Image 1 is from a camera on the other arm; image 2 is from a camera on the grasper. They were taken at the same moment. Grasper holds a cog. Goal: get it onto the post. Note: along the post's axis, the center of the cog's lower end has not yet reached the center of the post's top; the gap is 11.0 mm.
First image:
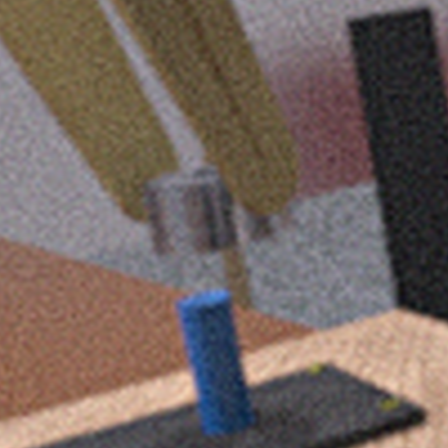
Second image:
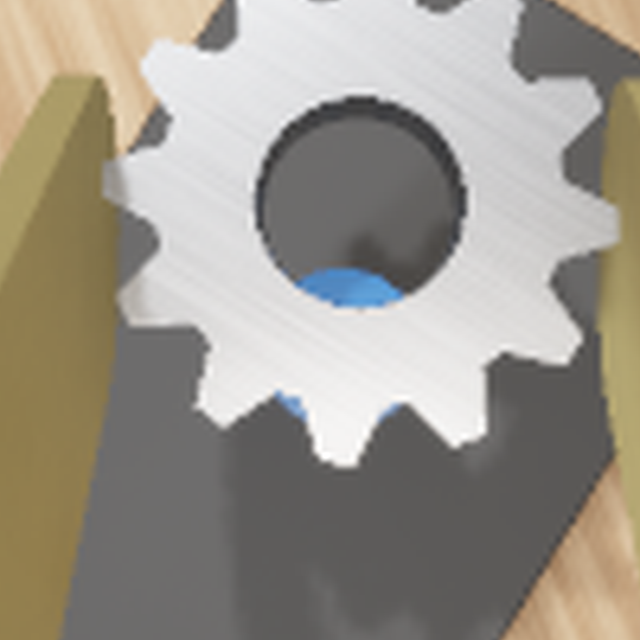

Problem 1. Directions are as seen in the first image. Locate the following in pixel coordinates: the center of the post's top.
[202, 298]

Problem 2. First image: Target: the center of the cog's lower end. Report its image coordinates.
[224, 238]

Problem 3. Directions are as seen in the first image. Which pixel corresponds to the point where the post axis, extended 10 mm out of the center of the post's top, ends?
[193, 254]

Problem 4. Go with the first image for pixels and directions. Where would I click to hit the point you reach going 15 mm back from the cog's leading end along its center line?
[212, 172]

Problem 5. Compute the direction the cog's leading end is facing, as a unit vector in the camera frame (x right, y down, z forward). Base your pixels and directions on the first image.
[0.17, 0.97, 0.17]

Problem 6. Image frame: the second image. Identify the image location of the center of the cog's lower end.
[358, 213]

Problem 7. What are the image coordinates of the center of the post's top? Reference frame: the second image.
[341, 348]

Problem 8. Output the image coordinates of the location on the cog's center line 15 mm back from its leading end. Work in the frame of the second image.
[360, 202]

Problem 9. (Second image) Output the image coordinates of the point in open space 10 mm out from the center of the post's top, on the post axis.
[340, 352]

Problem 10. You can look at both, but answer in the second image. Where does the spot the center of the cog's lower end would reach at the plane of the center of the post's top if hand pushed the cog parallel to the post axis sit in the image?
[358, 219]

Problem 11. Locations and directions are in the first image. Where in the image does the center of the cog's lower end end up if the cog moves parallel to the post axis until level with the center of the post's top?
[234, 286]

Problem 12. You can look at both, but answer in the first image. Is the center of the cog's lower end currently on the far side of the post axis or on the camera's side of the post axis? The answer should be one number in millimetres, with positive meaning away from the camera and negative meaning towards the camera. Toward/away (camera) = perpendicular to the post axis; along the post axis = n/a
6.3

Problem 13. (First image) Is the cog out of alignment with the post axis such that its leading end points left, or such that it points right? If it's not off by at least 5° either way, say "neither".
neither
